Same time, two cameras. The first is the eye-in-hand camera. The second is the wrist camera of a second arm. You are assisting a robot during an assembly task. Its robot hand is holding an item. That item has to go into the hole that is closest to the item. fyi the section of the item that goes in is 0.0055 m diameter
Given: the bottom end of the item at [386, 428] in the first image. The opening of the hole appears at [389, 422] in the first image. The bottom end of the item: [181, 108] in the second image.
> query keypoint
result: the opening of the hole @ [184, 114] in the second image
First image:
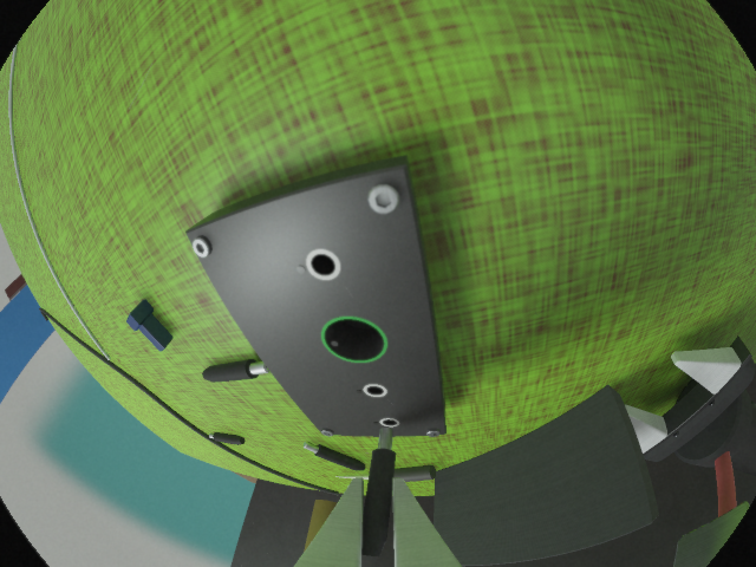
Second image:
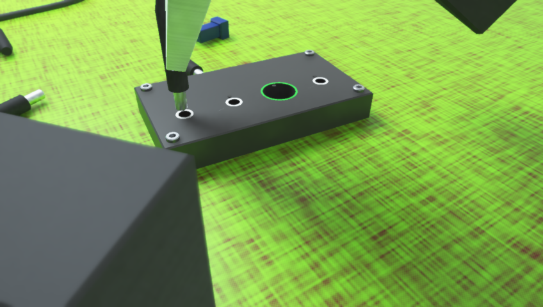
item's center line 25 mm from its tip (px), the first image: [380, 485]
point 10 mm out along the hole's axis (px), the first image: [387, 444]
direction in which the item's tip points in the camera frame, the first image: [0.11, -0.56, 0.82]
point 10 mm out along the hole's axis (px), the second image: [181, 95]
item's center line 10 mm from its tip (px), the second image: [178, 89]
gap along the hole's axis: 2.4 mm
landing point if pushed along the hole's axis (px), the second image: [182, 113]
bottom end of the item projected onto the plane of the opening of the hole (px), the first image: [387, 423]

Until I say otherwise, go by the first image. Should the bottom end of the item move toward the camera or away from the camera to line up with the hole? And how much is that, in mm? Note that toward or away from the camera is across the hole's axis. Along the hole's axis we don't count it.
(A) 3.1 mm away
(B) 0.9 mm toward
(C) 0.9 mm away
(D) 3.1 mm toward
B

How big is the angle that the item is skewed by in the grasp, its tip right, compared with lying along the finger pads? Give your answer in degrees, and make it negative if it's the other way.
6.6
